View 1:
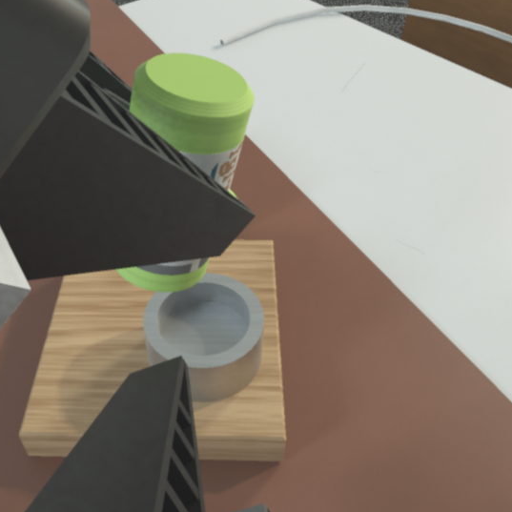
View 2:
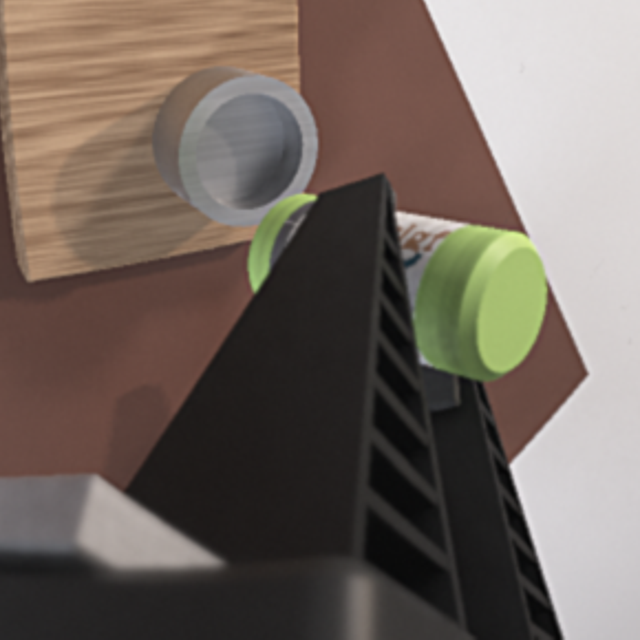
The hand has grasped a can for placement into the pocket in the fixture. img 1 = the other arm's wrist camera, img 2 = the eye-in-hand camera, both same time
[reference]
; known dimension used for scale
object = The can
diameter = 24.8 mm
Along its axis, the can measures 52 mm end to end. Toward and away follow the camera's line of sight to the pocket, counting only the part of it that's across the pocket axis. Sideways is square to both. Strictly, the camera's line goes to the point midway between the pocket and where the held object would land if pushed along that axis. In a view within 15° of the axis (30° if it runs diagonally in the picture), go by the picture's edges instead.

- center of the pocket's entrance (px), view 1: (203, 317)
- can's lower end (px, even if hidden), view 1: (157, 262)
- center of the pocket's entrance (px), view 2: (251, 152)
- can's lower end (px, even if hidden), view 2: (290, 253)
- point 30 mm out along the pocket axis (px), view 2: (316, 182)
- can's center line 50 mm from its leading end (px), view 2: (505, 308)
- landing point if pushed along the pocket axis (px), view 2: (215, 205)
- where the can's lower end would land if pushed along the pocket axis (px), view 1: (167, 347)
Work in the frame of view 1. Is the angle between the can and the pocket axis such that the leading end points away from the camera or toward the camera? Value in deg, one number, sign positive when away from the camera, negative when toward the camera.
-2.1
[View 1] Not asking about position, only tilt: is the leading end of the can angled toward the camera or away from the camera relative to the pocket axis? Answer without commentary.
toward
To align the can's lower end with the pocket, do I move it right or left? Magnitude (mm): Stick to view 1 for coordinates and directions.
right, 11.5 mm
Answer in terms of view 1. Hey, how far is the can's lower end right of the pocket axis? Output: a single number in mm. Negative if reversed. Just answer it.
-11.5
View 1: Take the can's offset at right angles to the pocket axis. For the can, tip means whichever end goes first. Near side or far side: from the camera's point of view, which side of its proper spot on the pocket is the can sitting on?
Near side
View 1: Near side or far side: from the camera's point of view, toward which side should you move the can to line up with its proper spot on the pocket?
Far side
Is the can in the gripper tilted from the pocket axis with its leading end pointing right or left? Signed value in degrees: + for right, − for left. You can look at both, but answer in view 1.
-13.4
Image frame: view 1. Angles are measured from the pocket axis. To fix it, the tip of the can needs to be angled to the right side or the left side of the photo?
It needs to be angled to the right side.
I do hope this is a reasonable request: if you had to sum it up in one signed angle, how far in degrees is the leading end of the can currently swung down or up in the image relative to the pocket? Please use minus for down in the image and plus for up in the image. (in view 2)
-10.6°
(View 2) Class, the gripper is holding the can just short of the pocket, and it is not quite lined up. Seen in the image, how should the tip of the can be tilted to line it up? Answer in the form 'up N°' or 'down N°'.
up 10.6°
